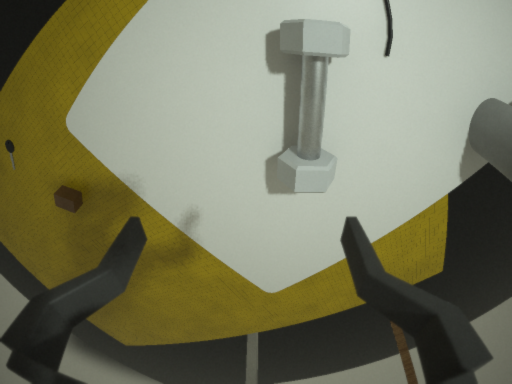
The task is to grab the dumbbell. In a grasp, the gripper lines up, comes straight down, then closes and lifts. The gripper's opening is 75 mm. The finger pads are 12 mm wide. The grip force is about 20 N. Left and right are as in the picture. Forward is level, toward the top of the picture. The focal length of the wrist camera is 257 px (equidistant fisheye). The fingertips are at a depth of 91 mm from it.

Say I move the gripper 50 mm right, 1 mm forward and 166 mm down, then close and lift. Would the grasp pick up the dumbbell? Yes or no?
Yes

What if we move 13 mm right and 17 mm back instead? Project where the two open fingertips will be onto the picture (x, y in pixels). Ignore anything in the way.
[181, 259] and [362, 257]

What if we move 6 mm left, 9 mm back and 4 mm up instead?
[133, 250] and [325, 254]

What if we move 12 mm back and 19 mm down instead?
[164, 221] and [327, 221]

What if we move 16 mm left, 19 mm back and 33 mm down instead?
[146, 213] and [288, 214]

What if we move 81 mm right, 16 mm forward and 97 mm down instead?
[314, 113] and [410, 120]

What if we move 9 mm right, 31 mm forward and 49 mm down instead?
[185, 109] and [343, 108]

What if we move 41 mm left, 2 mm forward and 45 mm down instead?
[108, 170] and [238, 166]

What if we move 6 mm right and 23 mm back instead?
[169, 267] and [343, 268]
